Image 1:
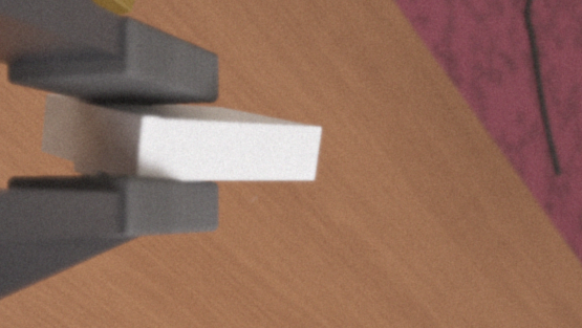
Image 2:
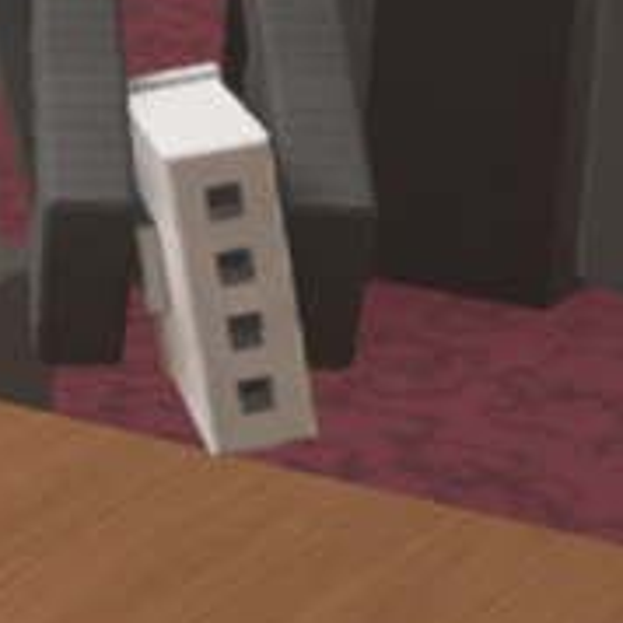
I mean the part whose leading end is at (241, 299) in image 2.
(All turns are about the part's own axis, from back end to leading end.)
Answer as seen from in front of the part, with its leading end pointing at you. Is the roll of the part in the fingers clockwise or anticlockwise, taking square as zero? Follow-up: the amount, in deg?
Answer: Anticlockwise, 12°

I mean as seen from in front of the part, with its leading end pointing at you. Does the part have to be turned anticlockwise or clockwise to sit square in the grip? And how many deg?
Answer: Clockwise, 12°

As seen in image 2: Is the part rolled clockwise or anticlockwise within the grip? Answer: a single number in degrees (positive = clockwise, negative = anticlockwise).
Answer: -12

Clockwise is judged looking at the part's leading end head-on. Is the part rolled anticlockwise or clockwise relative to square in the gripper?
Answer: Anticlockwise
